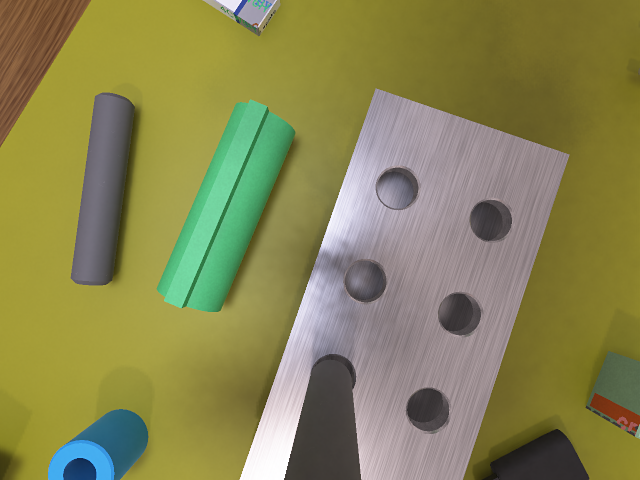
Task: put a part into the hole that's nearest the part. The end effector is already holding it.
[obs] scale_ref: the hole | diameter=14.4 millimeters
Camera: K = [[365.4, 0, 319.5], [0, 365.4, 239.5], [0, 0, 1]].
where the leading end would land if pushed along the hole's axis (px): (330, 378)
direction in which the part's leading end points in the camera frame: [0.05, 0.05, 1.00]

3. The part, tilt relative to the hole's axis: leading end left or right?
right

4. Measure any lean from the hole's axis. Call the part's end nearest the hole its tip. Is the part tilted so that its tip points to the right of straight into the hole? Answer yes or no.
yes
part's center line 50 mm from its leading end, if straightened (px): (337, 465)

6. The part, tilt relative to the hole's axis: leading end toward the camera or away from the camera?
away

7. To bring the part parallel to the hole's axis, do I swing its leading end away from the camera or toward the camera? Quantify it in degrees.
toward, 2°

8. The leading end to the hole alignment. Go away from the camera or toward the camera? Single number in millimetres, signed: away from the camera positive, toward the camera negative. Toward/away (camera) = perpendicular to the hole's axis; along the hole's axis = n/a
-1

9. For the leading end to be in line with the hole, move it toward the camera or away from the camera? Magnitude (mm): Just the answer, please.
toward, 1 mm
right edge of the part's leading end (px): (346, 378)

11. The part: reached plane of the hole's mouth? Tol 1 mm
yes

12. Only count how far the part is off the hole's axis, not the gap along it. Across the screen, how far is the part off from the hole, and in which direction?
1 mm to the left

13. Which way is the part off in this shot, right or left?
It's off to the left.
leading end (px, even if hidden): (330, 379)
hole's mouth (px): (333, 377)
